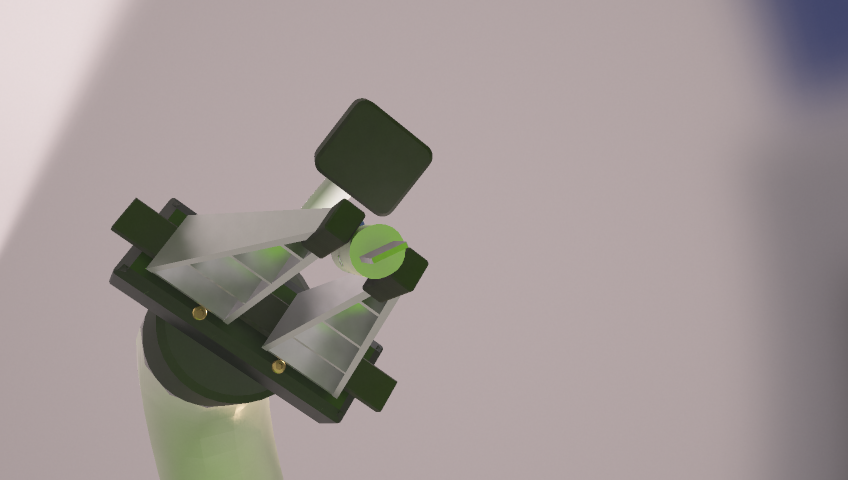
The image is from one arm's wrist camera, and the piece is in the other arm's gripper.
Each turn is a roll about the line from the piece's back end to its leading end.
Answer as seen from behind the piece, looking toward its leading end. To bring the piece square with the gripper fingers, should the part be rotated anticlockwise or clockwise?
Clockwise
